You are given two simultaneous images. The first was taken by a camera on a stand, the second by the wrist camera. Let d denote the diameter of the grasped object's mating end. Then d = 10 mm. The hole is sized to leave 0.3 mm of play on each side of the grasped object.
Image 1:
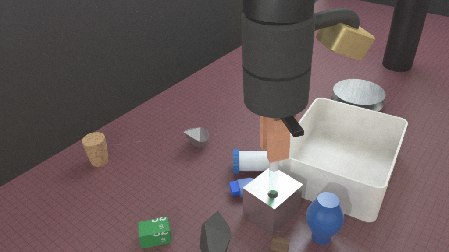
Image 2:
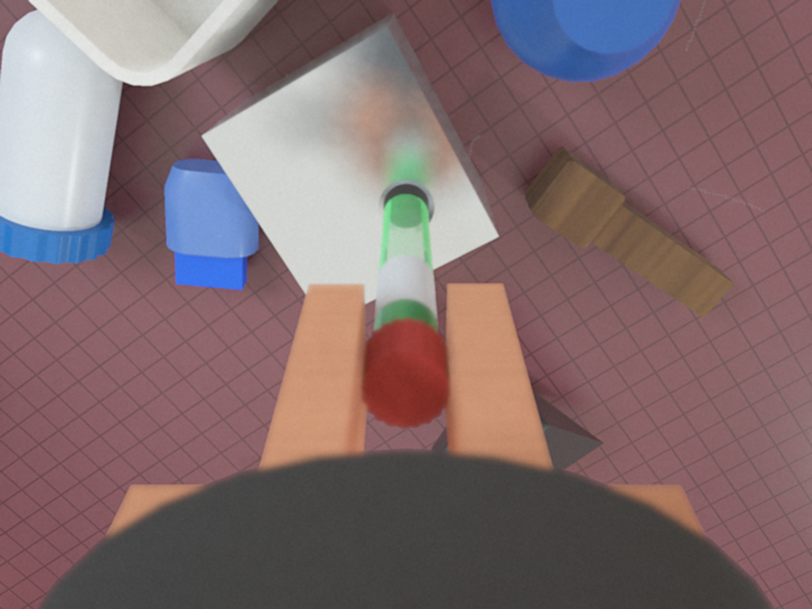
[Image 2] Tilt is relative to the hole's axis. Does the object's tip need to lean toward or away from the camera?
It needs to lean away from the camera.
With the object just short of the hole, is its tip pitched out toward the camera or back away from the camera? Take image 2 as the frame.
Out toward the camera
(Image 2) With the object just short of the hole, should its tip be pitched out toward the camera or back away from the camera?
Back away from the camera
